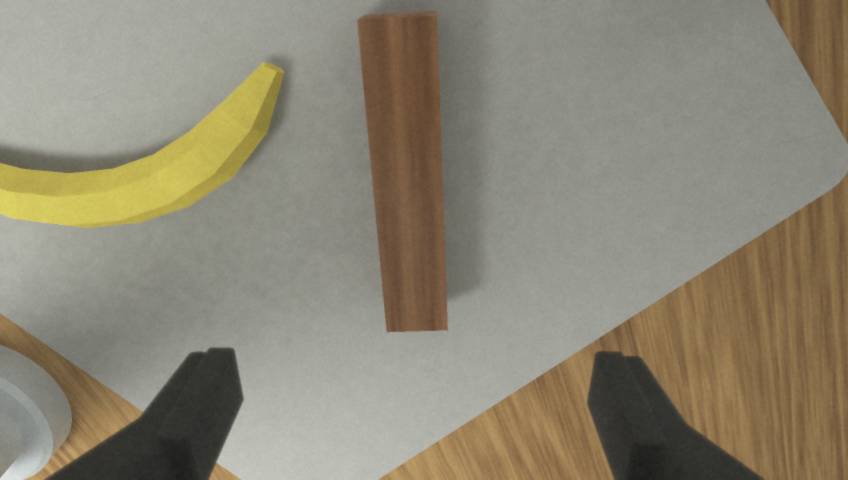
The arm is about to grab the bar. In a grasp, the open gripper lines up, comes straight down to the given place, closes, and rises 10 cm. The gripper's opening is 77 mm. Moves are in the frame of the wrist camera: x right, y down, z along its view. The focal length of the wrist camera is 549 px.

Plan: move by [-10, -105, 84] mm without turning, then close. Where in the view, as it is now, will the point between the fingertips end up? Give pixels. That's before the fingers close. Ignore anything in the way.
[392, 39]

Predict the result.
It's held firmly, and lifts cleanly.

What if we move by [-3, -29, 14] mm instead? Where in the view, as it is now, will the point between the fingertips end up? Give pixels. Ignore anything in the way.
[404, 242]

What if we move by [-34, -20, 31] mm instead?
[294, 275]
